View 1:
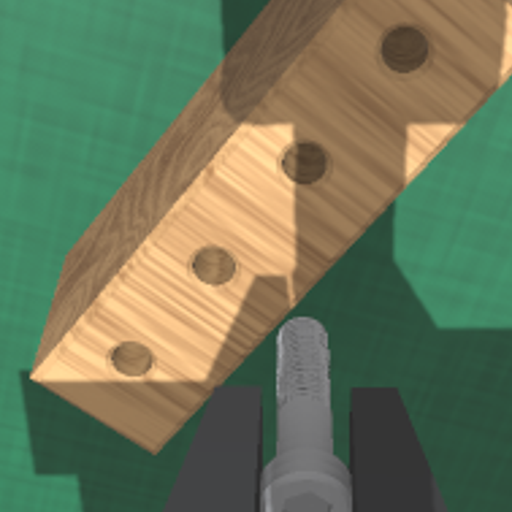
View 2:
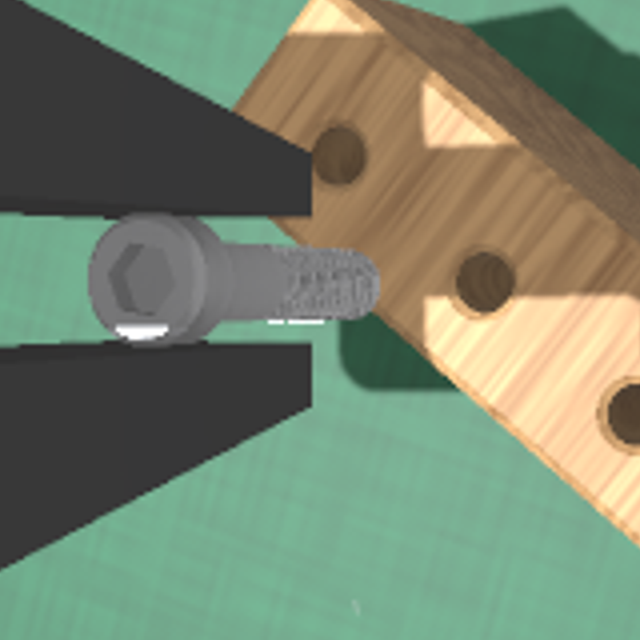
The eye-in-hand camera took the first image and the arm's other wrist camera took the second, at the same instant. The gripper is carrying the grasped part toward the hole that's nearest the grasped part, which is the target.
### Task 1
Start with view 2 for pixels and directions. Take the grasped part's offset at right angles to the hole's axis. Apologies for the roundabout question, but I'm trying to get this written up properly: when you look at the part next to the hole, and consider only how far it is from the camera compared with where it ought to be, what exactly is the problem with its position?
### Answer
It's too close to the camera
